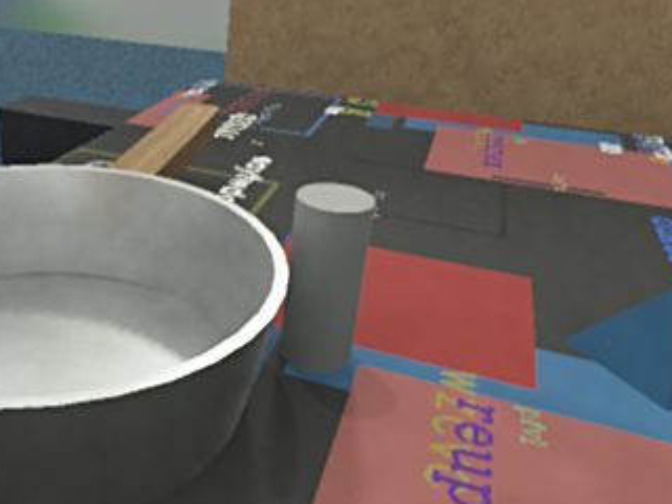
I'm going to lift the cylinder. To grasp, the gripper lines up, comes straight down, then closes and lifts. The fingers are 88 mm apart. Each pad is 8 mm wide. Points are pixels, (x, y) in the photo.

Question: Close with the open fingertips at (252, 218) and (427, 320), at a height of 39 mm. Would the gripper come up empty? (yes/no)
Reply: no
